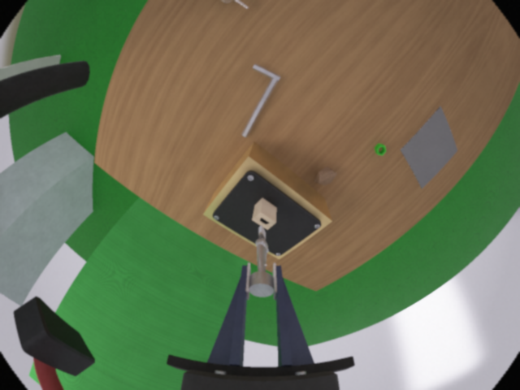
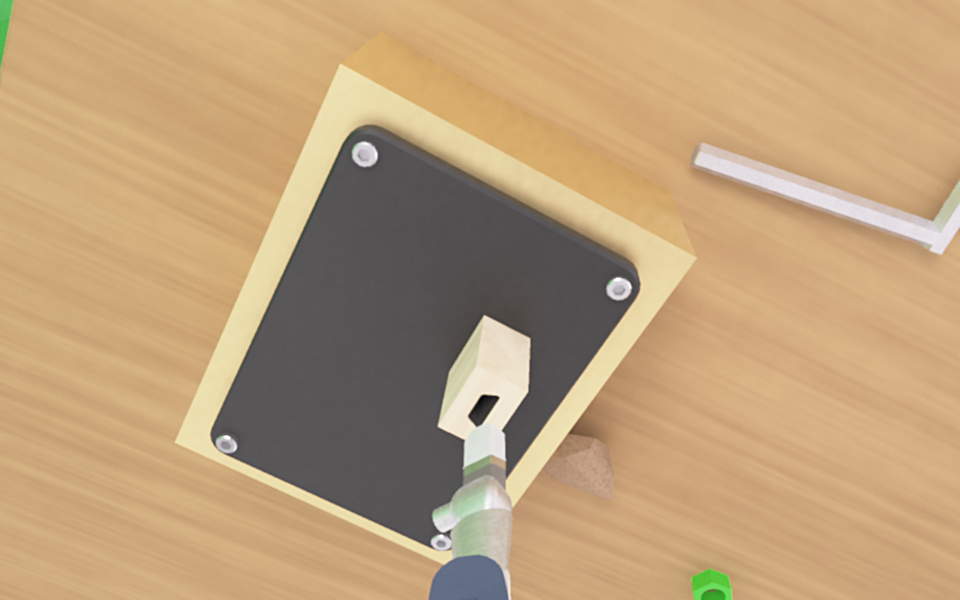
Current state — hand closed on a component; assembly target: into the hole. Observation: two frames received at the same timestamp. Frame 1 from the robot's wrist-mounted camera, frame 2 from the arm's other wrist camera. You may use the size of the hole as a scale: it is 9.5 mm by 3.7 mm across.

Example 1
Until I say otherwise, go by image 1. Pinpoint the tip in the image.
(261, 227)

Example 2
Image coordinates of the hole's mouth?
(264, 221)

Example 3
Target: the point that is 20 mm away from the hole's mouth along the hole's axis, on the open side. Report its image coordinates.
(262, 237)

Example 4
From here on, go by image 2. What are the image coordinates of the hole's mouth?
(482, 409)

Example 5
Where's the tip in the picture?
(482, 429)

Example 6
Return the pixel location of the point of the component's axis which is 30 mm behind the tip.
(481, 542)

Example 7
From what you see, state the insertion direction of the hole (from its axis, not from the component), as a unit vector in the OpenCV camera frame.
[0.08, -0.44, 0.89]

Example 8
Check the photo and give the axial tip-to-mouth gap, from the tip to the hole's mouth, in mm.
9.2 mm

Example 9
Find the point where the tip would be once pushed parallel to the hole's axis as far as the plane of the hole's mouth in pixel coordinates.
(485, 404)

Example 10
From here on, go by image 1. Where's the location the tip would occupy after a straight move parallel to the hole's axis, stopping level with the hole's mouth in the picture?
(262, 220)

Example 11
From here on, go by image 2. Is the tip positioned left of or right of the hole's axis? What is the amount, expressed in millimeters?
Right, 0.5 mm

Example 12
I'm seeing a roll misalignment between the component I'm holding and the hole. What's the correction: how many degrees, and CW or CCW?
29° CCW

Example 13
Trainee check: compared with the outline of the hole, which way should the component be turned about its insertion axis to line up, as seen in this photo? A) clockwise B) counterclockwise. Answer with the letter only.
B

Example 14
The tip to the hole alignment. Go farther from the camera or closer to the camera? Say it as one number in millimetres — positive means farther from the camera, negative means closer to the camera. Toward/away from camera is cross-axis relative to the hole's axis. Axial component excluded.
1.5

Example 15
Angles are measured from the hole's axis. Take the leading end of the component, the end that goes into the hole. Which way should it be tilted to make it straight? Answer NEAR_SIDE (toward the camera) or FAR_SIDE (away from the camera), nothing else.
FAR_SIDE

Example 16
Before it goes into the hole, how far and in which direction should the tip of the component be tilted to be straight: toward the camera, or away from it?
3° away from the camera

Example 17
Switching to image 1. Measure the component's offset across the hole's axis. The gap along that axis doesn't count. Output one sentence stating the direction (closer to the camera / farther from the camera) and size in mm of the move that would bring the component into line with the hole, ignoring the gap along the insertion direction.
Move it 0.8 mm farther from the camera.

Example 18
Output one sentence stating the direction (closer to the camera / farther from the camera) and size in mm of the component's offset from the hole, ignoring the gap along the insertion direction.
The component is 0.8 mm closer to the camera.
